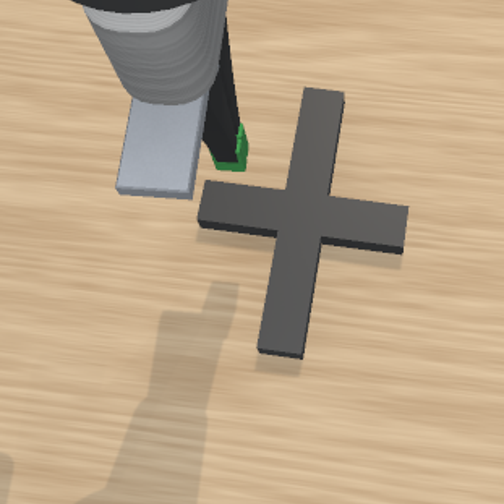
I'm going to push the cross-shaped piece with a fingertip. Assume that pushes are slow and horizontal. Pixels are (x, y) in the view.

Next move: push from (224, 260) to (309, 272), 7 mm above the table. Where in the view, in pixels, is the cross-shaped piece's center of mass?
(303, 217)

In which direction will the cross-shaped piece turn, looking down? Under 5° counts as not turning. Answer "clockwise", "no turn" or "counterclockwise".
counterclockwise
